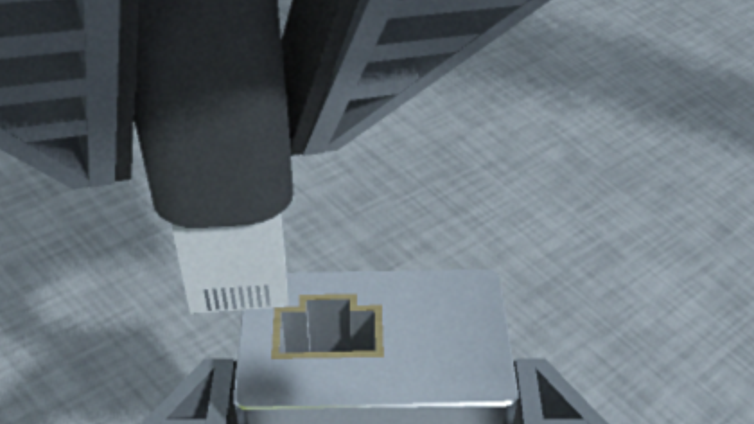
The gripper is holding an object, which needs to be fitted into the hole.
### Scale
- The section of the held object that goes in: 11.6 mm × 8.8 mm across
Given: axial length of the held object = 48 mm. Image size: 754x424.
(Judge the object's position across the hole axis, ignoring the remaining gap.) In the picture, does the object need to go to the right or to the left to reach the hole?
It needs to go to the right.
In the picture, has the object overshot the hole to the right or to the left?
It has overshot to the left.
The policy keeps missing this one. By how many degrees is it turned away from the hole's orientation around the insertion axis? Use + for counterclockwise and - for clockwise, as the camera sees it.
4°
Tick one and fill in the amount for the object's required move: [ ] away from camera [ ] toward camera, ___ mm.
Away from camera, 1.0 mm
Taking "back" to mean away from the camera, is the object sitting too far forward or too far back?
too far forward
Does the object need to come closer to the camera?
No.
